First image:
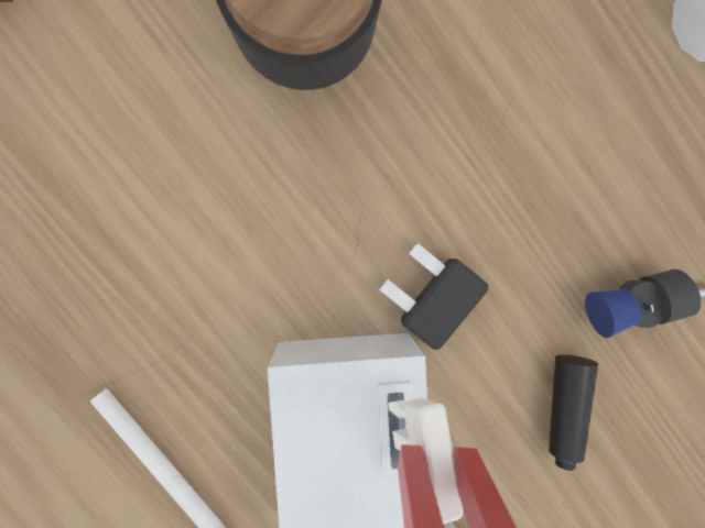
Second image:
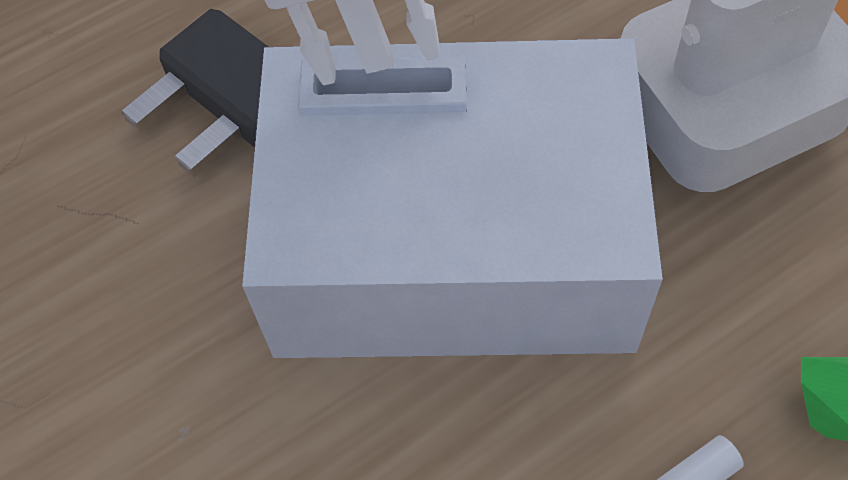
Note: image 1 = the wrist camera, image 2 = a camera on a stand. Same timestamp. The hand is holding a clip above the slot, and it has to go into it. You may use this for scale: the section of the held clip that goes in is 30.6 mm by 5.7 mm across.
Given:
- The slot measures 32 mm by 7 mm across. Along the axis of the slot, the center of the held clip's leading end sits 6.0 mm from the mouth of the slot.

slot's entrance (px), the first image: [397, 430]
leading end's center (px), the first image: [400, 437]
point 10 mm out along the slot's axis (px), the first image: [401, 442]
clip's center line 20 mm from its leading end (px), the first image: [419, 449]
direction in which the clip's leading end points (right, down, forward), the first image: [-0.23, 0.18, 0.96]
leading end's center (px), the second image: [380, 63]
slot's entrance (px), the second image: [382, 80]
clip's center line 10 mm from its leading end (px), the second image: [366, 29]
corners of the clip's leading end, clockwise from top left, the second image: [323, 69], [439, 41], [439, 58], [322, 85]
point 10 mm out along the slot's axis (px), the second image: [379, 53]
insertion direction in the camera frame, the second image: [0.04, 0.48, 0.88]
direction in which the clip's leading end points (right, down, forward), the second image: [0.27, 0.62, 0.73]
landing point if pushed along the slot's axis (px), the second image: [382, 79]
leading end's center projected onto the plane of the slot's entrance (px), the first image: [398, 430]
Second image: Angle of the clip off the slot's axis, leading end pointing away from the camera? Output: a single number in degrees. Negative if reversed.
-13
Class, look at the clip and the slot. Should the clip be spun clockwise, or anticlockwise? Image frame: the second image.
clockwise
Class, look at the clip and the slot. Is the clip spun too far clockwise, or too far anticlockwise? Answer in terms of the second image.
anticlockwise
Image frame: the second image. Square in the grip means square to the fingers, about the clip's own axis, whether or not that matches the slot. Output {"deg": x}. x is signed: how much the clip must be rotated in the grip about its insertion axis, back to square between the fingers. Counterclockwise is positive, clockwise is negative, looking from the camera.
{"deg": -12}
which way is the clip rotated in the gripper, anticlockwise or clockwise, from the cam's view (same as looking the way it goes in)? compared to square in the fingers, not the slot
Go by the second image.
anticlockwise
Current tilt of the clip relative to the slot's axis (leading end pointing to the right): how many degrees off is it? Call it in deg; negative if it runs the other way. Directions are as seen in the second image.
+12
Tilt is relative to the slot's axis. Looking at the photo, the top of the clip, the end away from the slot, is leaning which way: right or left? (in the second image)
left
